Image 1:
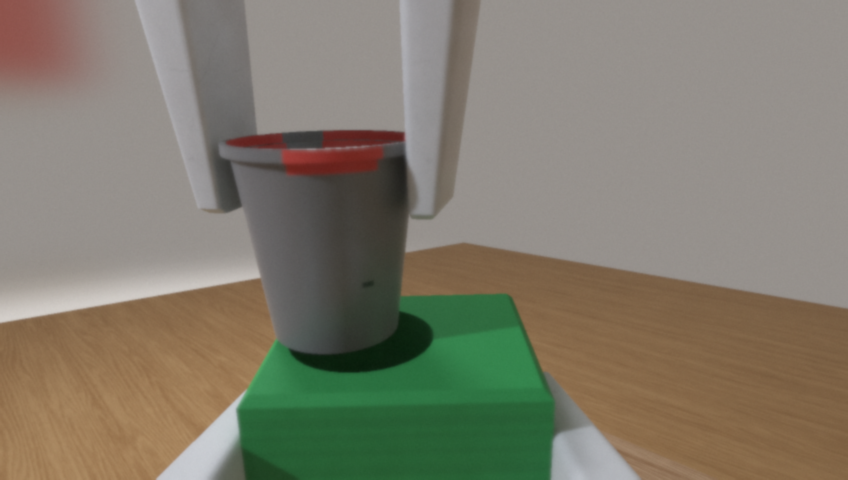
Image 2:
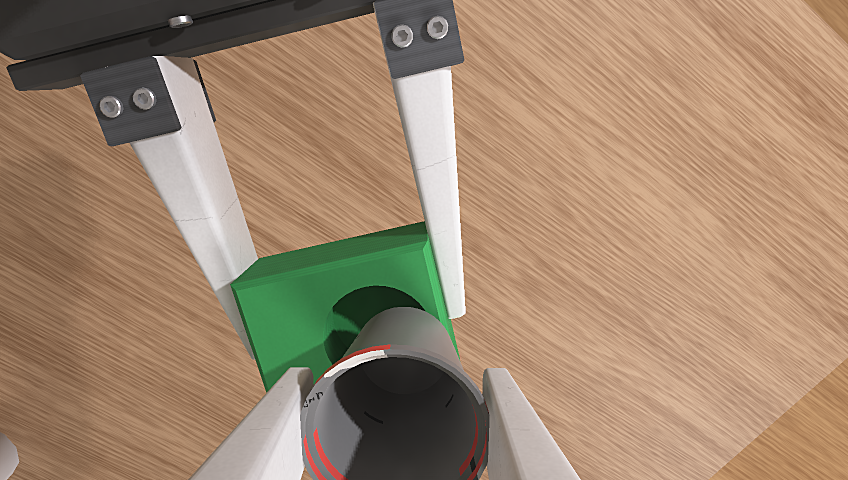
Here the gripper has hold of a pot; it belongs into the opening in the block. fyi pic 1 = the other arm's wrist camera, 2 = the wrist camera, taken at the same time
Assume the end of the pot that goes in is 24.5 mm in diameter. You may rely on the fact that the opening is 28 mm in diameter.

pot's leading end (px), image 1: (337, 325)
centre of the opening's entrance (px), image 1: (362, 336)
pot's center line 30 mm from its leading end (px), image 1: (327, 178)
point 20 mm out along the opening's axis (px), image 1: (356, 237)
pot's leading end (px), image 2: (404, 352)
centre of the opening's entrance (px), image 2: (378, 338)
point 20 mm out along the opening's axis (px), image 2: (370, 375)
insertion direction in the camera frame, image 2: [0.00, -0.25, 0.97]
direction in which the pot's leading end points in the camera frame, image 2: [0.00, -0.25, 0.97]
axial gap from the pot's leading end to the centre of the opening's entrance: 0.2 mm
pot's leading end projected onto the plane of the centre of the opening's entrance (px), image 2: (404, 351)
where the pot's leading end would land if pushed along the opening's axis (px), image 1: (337, 326)
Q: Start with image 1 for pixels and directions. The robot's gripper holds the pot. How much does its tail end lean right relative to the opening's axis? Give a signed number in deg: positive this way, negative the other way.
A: 0
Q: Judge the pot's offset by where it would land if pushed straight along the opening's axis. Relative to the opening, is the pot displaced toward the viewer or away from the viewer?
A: Away from the viewer
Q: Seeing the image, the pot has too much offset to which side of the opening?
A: The left
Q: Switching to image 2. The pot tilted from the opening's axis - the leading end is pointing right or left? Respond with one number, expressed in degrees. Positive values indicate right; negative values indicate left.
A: 0
